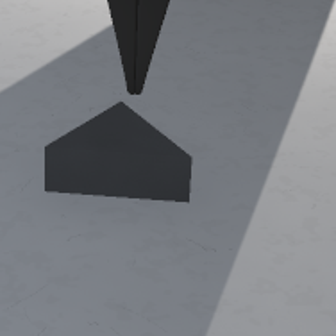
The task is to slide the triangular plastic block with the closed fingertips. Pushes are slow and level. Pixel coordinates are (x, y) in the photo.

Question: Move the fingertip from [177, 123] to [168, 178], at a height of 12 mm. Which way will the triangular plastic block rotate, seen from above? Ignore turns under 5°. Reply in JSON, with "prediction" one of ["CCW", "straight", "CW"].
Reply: {"prediction": "CW"}
